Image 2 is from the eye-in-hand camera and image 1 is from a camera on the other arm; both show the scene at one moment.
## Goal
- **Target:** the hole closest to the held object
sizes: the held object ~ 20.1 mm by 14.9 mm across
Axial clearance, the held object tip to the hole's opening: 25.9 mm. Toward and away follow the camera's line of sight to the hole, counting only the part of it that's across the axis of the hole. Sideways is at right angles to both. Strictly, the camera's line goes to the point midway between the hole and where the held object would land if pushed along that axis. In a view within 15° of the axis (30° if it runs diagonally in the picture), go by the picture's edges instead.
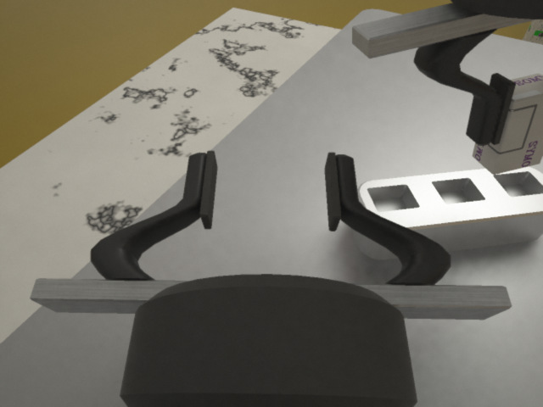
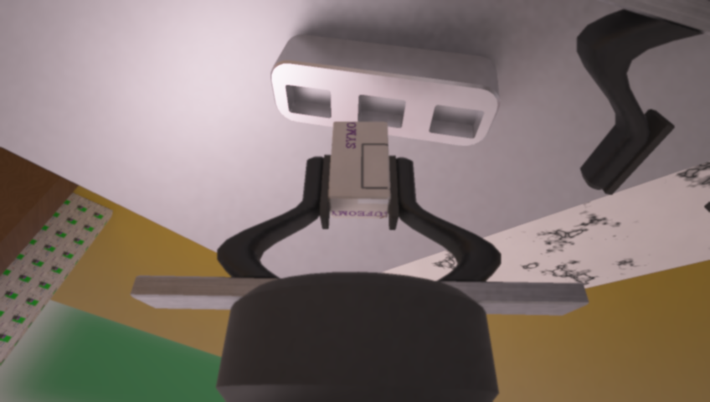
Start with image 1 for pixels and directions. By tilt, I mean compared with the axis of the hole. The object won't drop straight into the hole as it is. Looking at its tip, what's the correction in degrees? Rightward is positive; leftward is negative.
-12°
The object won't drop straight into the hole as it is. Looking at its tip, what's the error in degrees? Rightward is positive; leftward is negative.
+12°
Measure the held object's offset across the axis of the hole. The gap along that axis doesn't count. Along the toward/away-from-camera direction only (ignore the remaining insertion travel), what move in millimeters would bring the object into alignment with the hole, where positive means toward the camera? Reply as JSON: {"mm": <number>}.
{"mm": -2.0}
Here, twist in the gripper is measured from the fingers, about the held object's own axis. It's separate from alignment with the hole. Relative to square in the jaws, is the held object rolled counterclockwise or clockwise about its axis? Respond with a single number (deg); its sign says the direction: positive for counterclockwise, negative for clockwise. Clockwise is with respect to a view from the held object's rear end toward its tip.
0
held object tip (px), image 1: (504, 160)
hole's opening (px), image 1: (458, 190)
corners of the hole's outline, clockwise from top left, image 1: (430, 181), (469, 177), (486, 200), (445, 204)
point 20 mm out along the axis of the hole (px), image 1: (475, 158)
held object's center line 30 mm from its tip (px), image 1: (524, 93)
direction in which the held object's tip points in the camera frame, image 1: [0.17, 0.75, 0.64]
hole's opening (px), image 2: (380, 111)
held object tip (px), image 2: (360, 134)
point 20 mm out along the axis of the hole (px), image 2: (374, 142)
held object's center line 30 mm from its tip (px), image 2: (359, 201)
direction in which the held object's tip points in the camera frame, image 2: [0.02, -0.87, 0.50]
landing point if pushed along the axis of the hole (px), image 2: (370, 93)
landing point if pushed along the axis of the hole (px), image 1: (477, 202)
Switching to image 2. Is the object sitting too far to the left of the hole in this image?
Yes
